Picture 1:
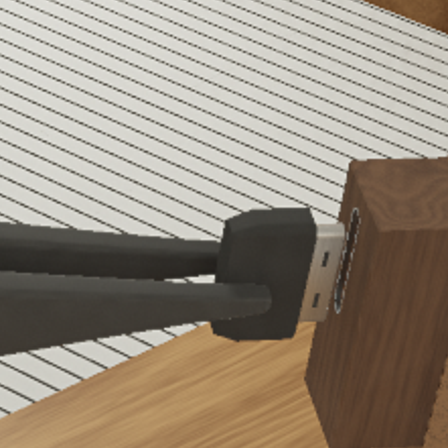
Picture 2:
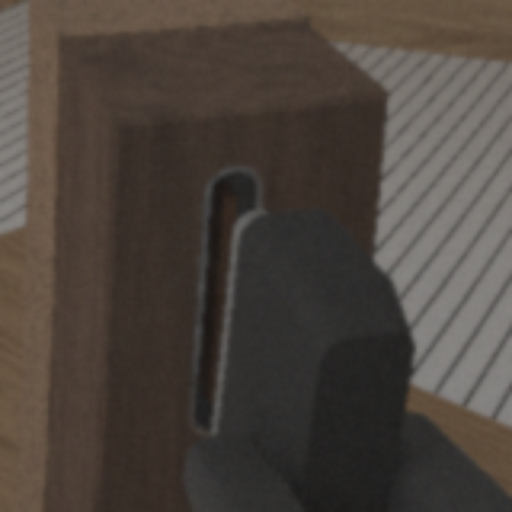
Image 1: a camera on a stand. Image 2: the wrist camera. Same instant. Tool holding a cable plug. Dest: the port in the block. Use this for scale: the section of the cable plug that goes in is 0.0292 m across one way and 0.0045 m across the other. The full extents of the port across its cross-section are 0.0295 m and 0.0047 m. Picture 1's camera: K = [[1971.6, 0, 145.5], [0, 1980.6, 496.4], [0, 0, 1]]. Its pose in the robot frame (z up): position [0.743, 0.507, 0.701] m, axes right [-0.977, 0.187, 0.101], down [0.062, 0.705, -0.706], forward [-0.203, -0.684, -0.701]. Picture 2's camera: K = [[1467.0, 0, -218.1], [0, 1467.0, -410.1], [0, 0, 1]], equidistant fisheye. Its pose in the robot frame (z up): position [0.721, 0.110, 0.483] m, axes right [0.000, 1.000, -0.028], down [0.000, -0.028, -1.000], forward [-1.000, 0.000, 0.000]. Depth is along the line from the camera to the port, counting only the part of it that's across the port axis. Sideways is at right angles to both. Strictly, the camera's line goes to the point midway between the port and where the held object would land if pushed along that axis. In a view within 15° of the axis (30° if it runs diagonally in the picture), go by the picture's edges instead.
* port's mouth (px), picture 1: (346, 261)
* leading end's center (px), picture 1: (333, 273)
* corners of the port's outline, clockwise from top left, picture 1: (354, 206), (359, 218), (339, 313), (334, 301)
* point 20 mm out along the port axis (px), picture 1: (266, 264)
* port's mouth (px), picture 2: (225, 307)
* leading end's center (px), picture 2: (243, 344)
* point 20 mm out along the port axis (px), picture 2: (289, 409)
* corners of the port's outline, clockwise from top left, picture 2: (210, 176), (258, 171), (237, 425), (192, 431)
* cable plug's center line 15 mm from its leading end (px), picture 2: (292, 421)
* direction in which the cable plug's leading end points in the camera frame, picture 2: [-0.01, 0.01, 1.00]
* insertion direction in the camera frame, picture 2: [0.00, 0.00, 1.00]
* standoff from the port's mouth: 3 mm
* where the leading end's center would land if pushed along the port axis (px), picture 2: (233, 329)
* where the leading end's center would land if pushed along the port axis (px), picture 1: (345, 272)

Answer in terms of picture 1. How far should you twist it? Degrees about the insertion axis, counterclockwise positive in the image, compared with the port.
+2

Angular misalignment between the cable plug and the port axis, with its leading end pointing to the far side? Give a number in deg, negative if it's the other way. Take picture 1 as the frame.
1

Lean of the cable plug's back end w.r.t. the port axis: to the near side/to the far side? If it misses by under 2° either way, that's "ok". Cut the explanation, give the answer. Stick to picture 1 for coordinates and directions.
ok

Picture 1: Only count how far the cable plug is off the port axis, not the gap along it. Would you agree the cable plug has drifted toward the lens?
No

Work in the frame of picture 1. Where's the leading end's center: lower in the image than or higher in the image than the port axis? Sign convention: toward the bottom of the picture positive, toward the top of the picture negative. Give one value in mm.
3

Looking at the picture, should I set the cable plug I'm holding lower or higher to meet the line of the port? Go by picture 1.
higher
